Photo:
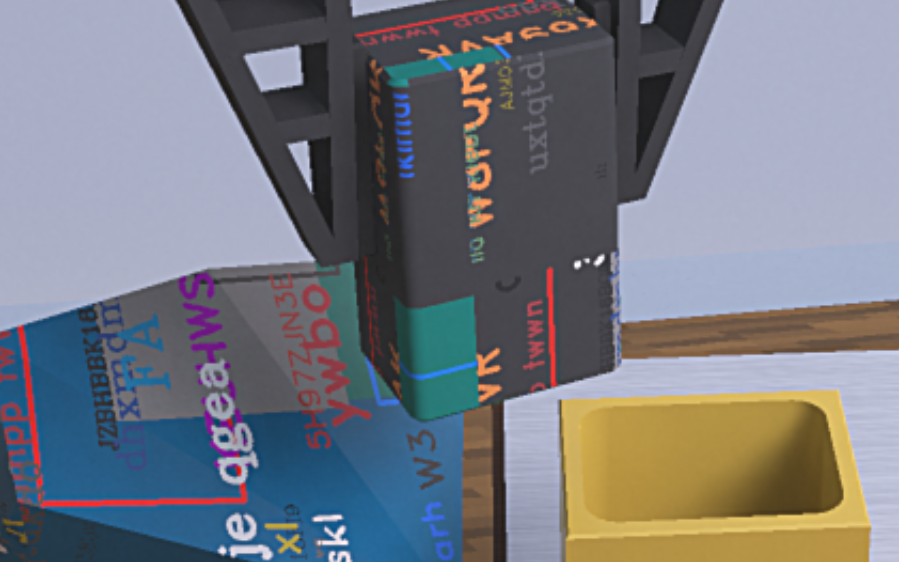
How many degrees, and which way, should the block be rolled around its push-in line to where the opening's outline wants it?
22° clockwise.
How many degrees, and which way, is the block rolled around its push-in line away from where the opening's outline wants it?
22° counterclockwise.
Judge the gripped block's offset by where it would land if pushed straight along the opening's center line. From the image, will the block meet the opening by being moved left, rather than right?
No
